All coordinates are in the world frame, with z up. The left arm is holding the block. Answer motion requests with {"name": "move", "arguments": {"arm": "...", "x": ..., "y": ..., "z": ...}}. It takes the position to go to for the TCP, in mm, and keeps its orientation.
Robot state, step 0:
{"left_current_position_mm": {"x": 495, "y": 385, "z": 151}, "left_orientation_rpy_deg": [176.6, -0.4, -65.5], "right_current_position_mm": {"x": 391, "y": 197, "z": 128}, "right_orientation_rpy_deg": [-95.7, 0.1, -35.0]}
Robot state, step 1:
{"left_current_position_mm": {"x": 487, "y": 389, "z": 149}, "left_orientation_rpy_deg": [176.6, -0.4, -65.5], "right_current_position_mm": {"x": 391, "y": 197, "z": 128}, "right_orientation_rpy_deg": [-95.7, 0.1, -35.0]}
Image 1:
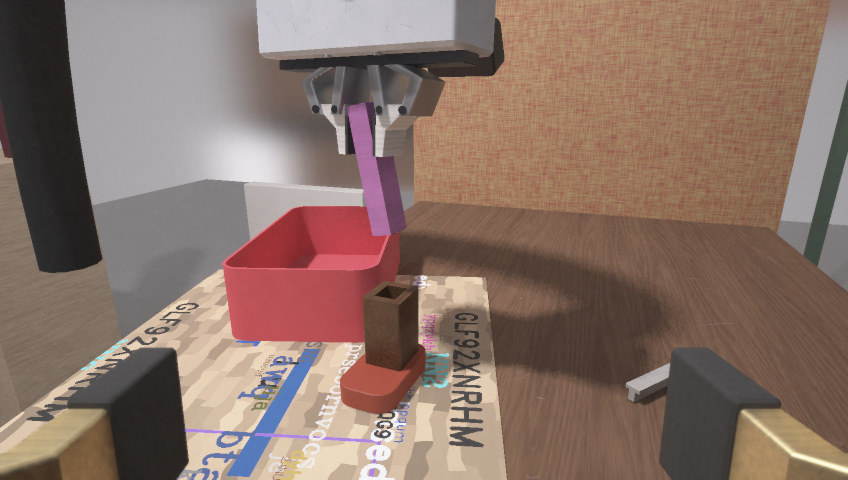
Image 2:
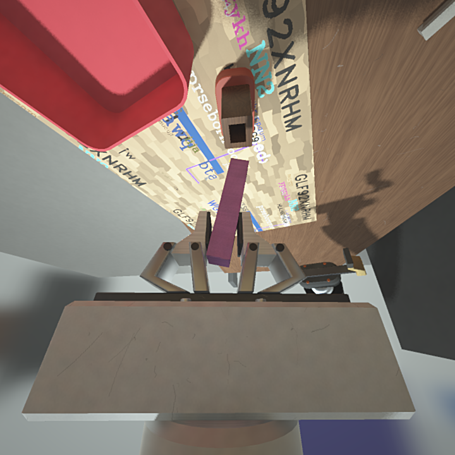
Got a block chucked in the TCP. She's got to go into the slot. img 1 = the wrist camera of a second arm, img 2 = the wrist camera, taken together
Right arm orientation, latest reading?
[-95.7, 0.1, -35.0]
